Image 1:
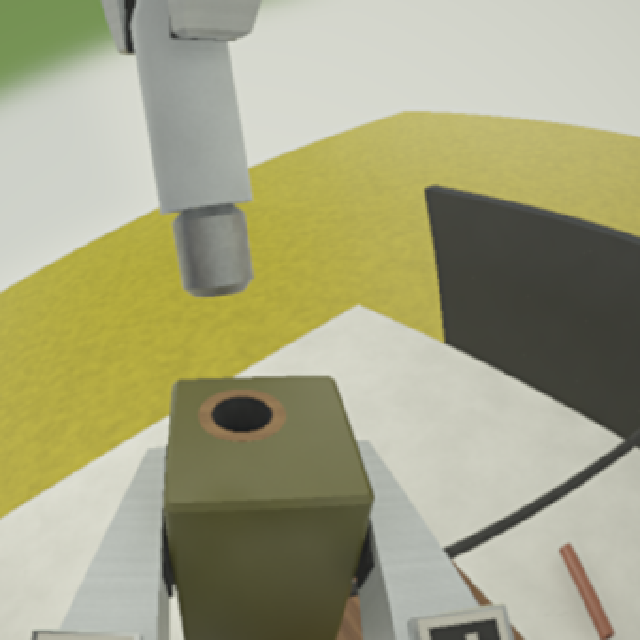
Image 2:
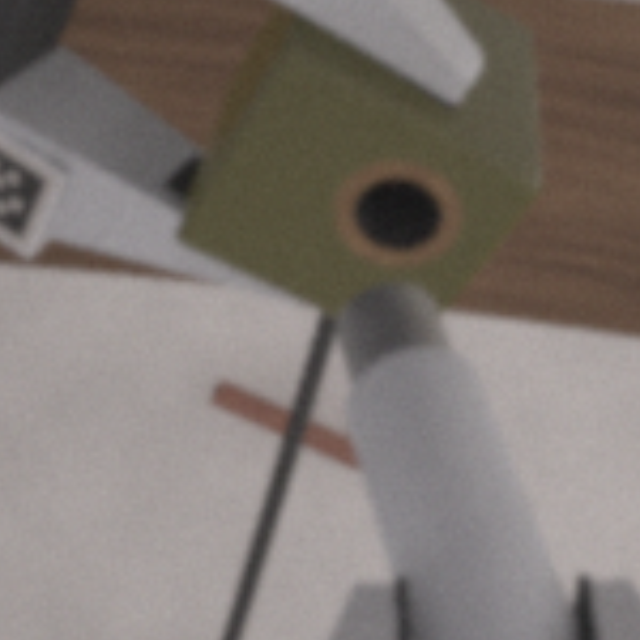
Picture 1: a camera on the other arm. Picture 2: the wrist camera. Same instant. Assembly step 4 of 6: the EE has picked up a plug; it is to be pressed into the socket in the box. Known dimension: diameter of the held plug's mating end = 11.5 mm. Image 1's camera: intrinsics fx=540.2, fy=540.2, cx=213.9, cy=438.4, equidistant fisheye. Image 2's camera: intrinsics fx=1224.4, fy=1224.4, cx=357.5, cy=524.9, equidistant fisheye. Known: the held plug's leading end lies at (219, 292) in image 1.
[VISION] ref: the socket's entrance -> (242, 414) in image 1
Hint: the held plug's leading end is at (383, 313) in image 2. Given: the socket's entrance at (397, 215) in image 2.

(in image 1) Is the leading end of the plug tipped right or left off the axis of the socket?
Right

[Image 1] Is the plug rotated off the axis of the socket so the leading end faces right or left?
Right

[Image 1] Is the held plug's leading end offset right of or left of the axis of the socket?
Left

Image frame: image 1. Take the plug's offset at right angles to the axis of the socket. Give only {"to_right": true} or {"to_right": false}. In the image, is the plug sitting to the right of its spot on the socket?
{"to_right": false}

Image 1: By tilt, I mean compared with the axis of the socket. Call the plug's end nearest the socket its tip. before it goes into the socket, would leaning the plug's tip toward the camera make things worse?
yes

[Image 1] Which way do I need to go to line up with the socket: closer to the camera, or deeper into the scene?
Deeper into the scene.

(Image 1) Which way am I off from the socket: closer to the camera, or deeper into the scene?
Closer to the camera.
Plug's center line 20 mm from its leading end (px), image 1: (201, 170)
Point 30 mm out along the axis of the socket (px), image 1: (241, 263)
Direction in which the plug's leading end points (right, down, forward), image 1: [0.15, 0.91, 0.39]
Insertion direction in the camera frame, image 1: [0.03, 0.78, 0.63]
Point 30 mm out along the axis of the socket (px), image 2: (380, 365)
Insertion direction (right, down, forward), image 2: [0.09, -0.75, 0.66]
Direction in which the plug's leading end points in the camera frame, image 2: [-0.21, -0.76, 0.62]
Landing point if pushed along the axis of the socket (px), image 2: (398, 188)
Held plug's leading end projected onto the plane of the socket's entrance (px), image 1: (223, 421)

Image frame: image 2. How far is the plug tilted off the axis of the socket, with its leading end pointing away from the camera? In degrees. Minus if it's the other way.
-1

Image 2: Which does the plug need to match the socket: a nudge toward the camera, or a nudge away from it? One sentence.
It needs a nudge away from the camera.
